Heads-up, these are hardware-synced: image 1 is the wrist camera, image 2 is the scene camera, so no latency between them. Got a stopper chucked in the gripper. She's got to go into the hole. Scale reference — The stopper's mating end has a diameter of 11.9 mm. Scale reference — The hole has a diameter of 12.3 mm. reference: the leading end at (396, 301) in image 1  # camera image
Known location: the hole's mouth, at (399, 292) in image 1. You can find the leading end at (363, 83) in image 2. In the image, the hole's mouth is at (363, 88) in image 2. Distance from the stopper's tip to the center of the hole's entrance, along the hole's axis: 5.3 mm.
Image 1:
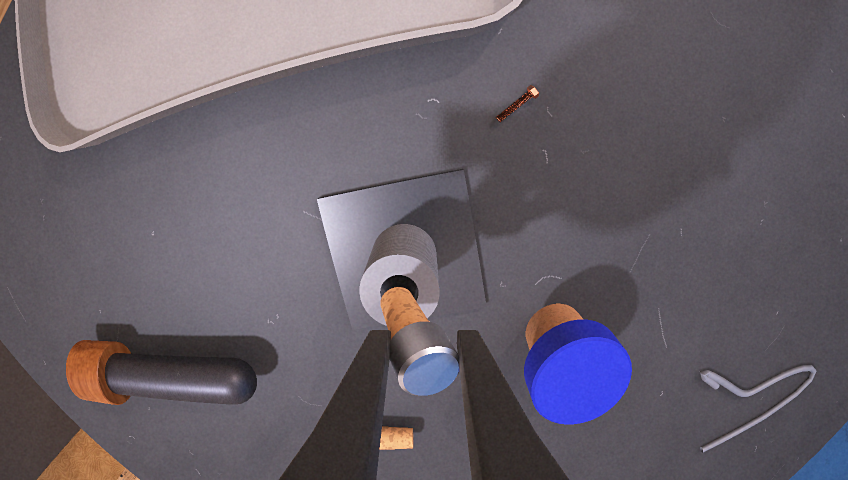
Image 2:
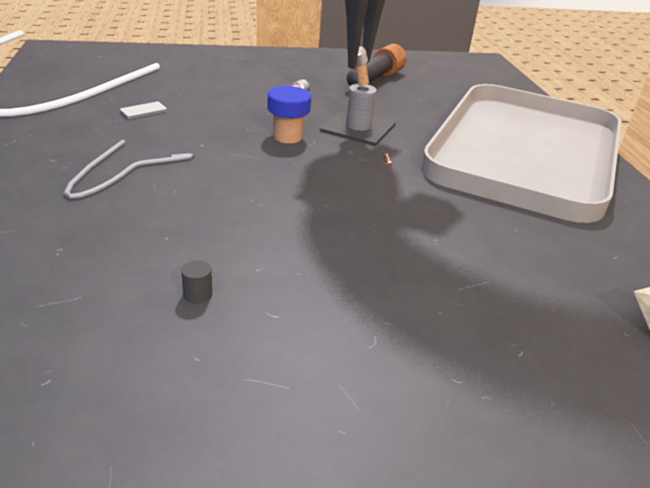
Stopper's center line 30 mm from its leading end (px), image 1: (426, 364)
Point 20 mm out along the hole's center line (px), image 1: (395, 321)
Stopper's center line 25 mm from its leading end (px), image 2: (358, 59)
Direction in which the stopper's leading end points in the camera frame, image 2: [0.24, 0.70, 0.68]
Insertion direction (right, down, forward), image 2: [-0.08, 0.82, 0.57]
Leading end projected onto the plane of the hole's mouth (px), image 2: (362, 88)
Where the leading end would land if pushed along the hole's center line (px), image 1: (397, 294)
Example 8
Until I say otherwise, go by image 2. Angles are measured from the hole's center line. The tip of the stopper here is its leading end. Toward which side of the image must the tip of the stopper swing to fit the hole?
Left
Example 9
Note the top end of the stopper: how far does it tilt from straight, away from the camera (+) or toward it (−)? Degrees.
-11°
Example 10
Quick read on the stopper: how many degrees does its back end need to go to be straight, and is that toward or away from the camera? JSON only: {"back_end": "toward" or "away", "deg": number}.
{"back_end": "away", "deg": 11}
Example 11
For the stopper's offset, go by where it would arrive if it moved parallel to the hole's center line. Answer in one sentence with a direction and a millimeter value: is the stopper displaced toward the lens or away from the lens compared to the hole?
It is displaced 0.8 mm away from the lens.
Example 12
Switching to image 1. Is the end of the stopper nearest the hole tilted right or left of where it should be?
left
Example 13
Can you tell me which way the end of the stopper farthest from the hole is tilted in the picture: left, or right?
Right
